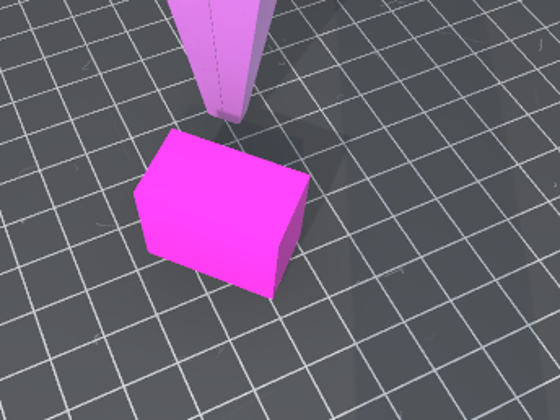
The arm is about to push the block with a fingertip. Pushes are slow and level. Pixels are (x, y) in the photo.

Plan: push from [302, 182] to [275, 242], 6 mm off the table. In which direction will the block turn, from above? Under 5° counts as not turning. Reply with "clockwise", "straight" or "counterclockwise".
clockwise
